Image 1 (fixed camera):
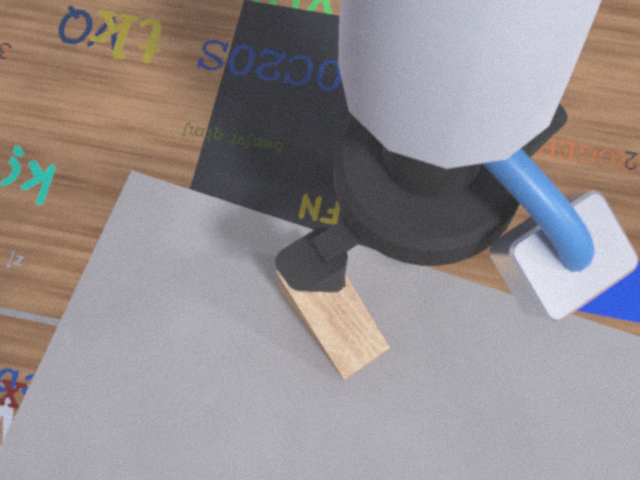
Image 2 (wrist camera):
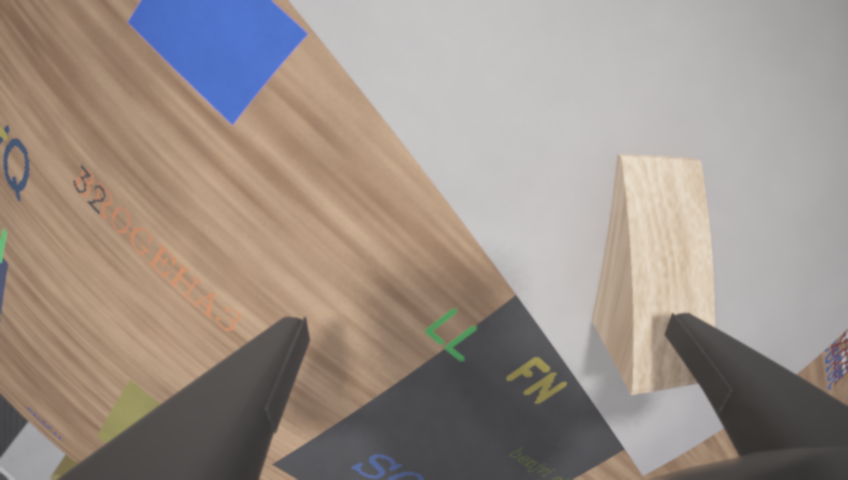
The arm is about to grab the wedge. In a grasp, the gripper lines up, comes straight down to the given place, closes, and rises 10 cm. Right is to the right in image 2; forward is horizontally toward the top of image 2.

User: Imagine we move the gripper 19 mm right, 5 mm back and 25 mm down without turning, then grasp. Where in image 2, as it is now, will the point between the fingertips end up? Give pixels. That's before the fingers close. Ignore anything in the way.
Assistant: [547, 293]

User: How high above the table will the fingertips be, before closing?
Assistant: 12 mm

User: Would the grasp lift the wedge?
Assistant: No.
